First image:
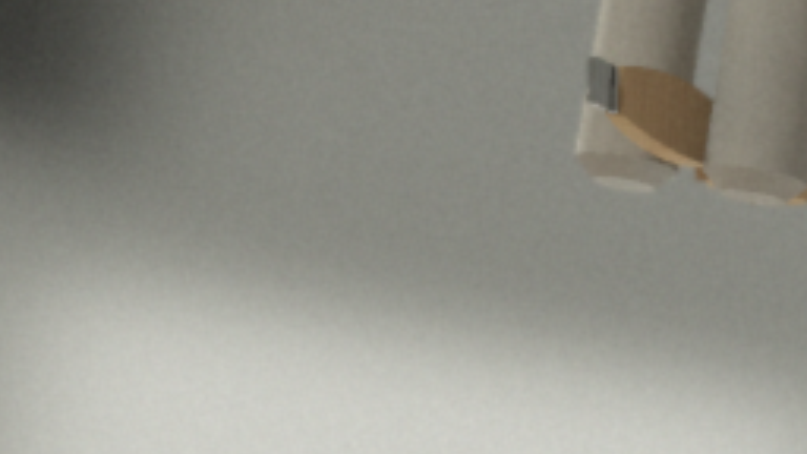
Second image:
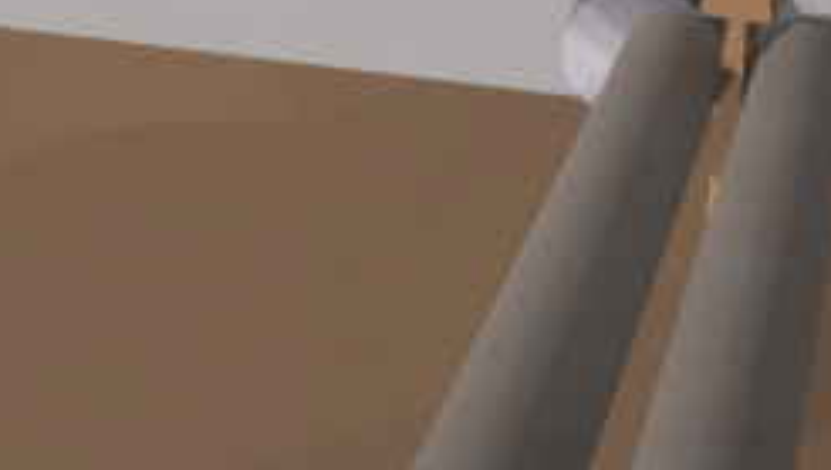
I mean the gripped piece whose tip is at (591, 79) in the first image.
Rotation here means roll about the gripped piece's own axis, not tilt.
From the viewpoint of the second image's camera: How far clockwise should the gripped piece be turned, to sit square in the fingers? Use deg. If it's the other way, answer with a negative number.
-7
